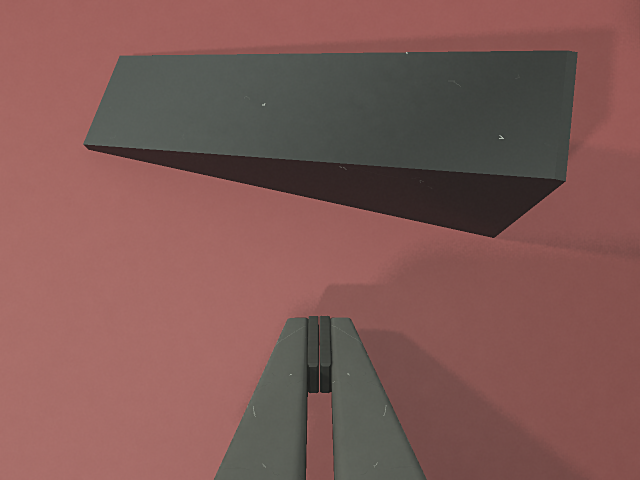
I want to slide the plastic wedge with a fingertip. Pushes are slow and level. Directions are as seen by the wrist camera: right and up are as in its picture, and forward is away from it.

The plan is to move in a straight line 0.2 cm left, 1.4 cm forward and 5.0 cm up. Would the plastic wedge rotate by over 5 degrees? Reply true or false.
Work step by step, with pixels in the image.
The push goes from [319, 329] to [312, 123].
In the image, it goes mostly up.
The center of mass is at [358, 134]. Projected to the push's height, it's at [356, 146].
The push's line passes left of the center of mass.
Pushing up, left of the center of mass, turns it clockwise.
Answer: true

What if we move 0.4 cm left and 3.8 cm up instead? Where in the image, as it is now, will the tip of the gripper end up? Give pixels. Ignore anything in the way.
[300, 158]

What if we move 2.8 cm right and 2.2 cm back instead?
[478, 352]

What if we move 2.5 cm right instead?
[430, 329]
